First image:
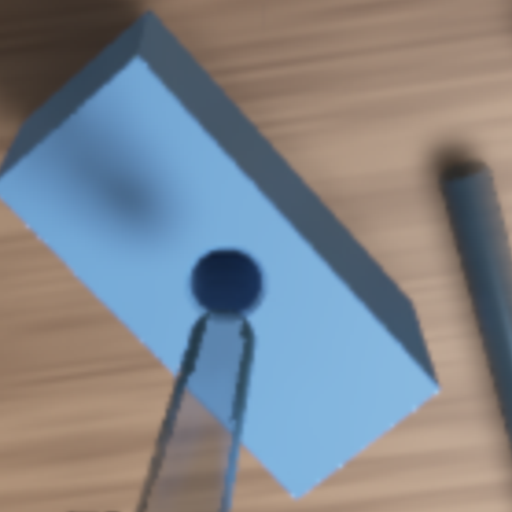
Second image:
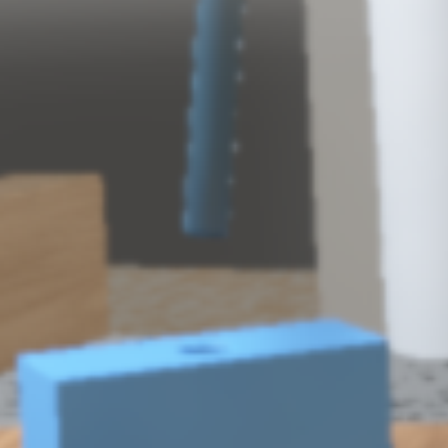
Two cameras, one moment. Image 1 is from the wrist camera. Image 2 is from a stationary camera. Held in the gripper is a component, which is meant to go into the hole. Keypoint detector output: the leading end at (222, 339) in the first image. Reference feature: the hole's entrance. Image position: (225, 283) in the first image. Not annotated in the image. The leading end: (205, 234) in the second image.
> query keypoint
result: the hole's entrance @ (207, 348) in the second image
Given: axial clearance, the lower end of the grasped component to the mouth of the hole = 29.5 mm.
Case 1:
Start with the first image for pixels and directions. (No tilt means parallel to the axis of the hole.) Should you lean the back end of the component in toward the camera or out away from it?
away
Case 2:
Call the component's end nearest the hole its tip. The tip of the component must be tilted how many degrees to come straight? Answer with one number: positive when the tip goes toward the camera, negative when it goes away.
+6°
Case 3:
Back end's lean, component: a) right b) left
b
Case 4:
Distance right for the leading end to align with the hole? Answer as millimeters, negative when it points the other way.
0.5
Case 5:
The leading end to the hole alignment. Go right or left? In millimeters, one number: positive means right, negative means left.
0.5
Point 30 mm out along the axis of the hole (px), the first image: (225, 346)
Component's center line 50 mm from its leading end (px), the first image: (198, 447)
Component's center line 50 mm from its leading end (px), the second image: (218, 38)
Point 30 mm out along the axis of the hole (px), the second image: (201, 232)
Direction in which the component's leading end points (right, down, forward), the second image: [-0.07, 1.00, 0.06]
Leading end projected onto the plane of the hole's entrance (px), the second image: (211, 348)
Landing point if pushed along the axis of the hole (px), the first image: (223, 279)
